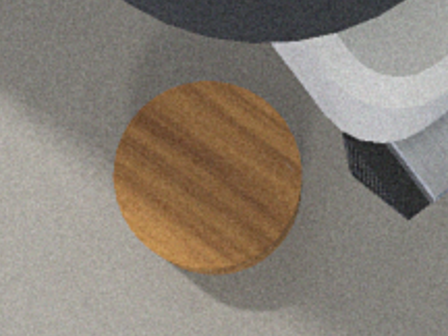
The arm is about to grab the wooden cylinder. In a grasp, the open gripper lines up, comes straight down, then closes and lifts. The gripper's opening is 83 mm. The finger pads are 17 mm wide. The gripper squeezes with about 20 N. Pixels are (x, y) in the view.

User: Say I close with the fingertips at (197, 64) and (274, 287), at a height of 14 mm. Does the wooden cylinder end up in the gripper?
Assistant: Yes
